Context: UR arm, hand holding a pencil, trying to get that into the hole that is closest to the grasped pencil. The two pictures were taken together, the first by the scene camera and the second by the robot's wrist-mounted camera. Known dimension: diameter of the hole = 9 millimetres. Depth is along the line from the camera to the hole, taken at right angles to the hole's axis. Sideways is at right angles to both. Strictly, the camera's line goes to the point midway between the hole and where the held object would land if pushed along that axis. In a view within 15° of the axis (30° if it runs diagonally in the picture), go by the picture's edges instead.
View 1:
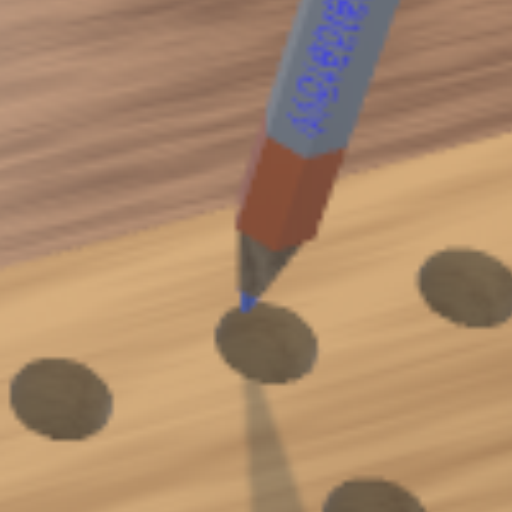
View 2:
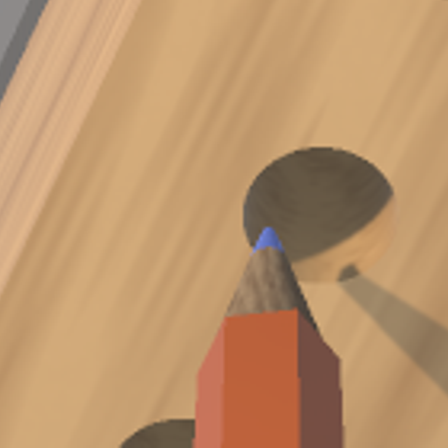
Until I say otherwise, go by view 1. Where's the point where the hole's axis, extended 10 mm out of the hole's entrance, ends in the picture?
x=290, y=275
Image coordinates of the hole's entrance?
x=266, y=342
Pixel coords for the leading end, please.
x=244, y=309
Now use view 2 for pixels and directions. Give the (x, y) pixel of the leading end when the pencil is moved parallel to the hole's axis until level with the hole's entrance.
x=268, y=215
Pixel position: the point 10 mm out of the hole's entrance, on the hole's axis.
x=323, y=311
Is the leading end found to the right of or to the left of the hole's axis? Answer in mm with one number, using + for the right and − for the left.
-3.0
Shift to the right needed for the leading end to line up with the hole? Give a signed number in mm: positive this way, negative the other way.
3.0
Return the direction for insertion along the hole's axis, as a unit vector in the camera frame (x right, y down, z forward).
[0.00, -0.33, 0.94]
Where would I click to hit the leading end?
x=268, y=233
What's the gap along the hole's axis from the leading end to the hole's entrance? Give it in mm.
2.0 mm
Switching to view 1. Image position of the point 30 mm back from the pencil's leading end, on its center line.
x=317, y=94
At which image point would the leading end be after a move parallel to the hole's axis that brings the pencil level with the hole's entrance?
x=240, y=322
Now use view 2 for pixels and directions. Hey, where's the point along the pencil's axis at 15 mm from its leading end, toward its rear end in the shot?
x=268, y=384
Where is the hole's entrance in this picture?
x=320, y=216
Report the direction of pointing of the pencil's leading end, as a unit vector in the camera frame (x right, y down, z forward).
[0.00, -0.33, 0.94]
